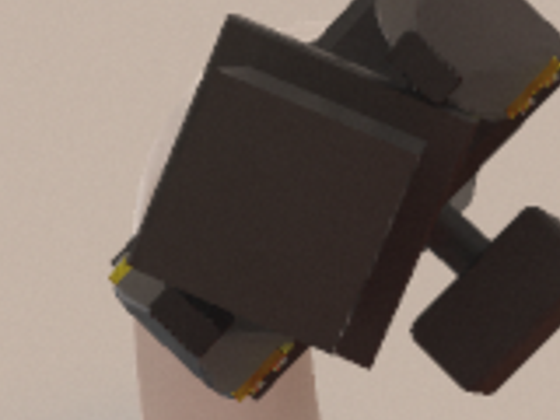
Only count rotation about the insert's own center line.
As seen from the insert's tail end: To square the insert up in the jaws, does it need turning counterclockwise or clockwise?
counterclockwise
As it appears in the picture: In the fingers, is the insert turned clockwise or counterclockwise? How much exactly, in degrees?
20.2° counterclockwise
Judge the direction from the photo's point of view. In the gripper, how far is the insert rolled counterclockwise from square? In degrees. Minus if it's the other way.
20.2
